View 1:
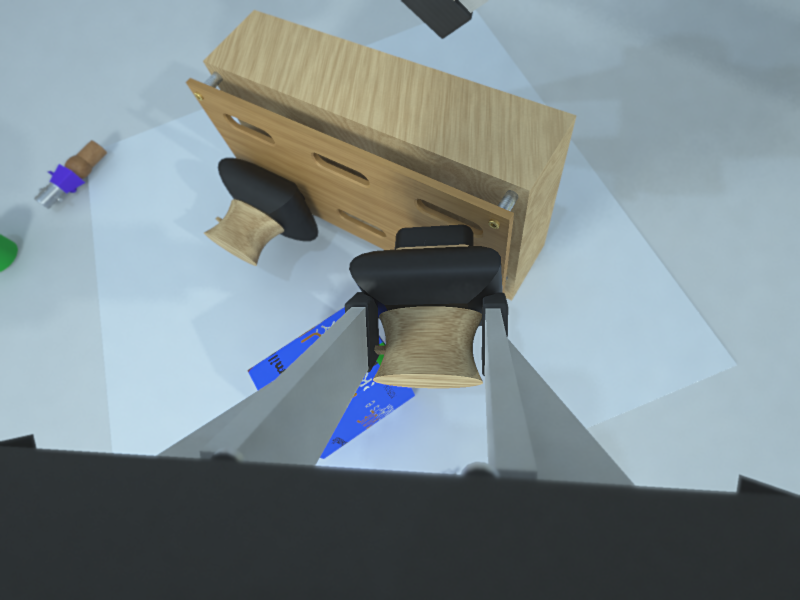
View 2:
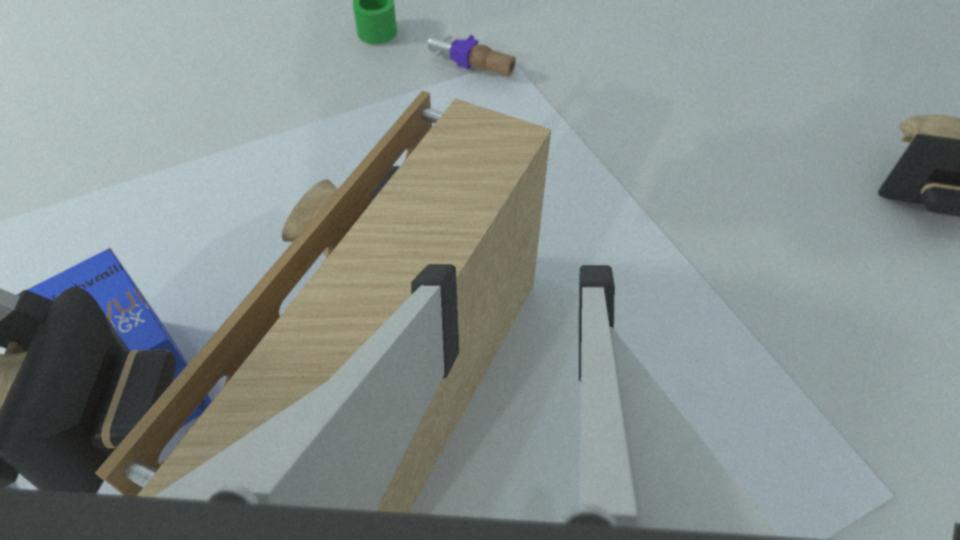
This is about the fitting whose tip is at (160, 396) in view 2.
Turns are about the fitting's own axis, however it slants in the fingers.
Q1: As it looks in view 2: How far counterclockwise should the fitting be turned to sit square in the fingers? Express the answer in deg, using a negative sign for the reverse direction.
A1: 4
